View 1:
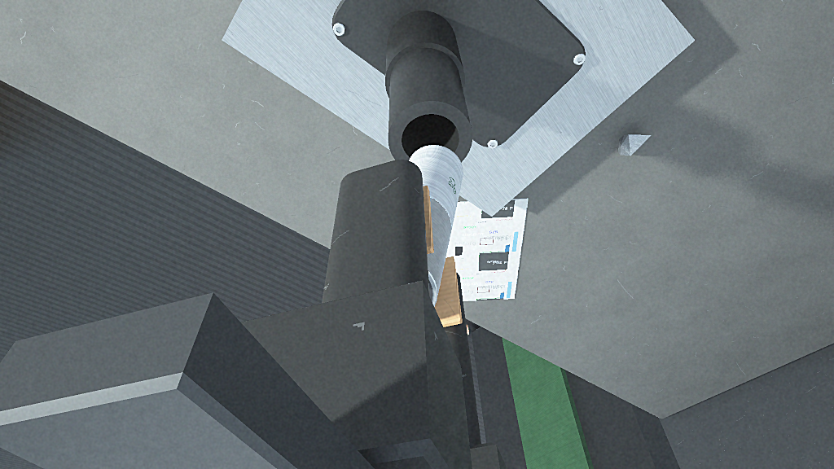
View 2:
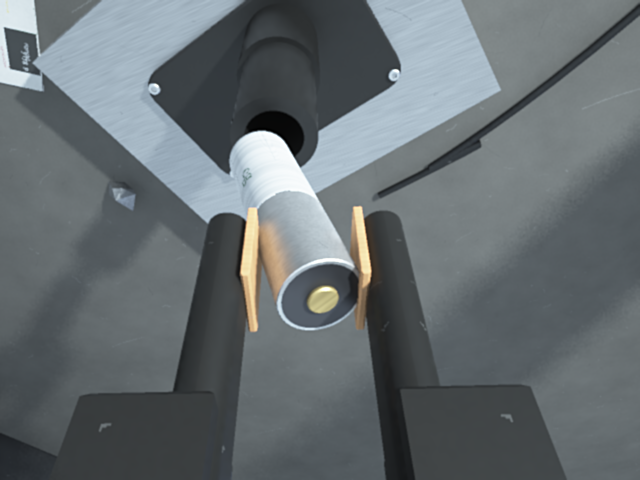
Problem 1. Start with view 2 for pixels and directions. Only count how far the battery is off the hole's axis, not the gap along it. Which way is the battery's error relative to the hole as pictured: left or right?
Left
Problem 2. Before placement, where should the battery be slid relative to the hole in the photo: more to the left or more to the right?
It should be slid more to the right.
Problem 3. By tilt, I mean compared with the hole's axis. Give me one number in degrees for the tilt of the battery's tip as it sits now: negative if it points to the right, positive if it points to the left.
+13.7°
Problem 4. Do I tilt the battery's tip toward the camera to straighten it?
Yes.
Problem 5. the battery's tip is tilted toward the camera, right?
no
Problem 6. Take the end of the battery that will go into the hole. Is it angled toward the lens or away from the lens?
Away from the lens
